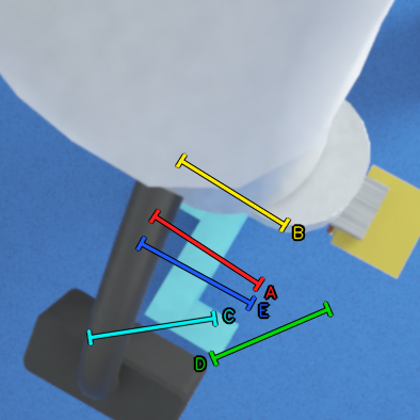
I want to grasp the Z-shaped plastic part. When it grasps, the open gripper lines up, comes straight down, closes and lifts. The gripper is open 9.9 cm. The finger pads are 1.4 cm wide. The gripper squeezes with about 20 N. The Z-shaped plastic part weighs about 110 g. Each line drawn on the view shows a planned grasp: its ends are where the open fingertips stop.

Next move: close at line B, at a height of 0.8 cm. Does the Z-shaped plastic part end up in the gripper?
No
